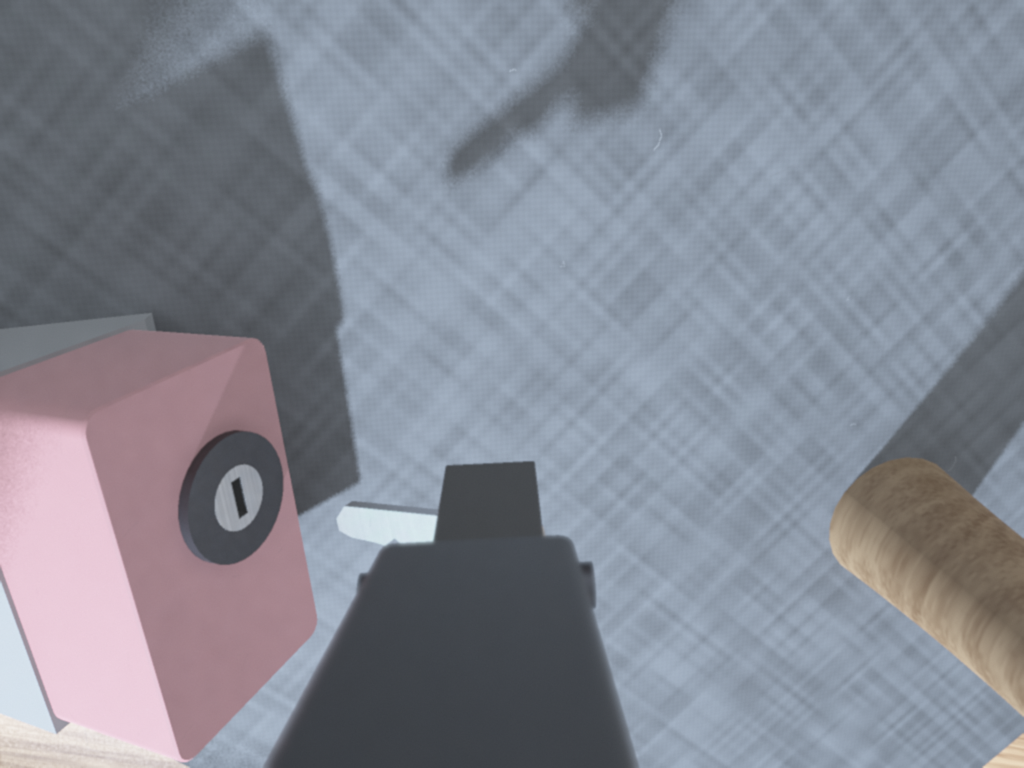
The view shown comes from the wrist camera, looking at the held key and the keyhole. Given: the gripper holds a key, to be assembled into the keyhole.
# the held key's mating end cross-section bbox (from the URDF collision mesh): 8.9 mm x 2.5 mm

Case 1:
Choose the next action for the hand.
Tilt the key's tail end 2.6 deg toward the bottom of the picture and 7.8 deg away from the viewer, pivoting on its tip. Turn it 2.3 deg anticlockwise, as seen from its tail end. Move the key 1.3 mm toward the top of the picture and 1.6 mm away from the viewer. Then slide it straight in.
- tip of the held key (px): (341, 521)
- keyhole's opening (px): (239, 497)
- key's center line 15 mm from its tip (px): (399, 528)
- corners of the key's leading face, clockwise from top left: (336, 518), (344, 513), (347, 524), (339, 530)
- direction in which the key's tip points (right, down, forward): [-0.87, 0.00, 0.50]
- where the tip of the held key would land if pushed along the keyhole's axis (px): (233, 502)
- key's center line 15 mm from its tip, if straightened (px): (404, 533)
